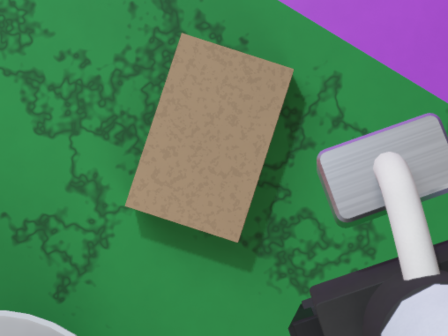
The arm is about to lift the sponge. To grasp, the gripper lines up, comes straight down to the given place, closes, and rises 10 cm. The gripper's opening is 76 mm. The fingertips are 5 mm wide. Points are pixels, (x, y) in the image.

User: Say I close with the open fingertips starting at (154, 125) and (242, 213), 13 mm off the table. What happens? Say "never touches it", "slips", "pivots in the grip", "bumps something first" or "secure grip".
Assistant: bumps something first
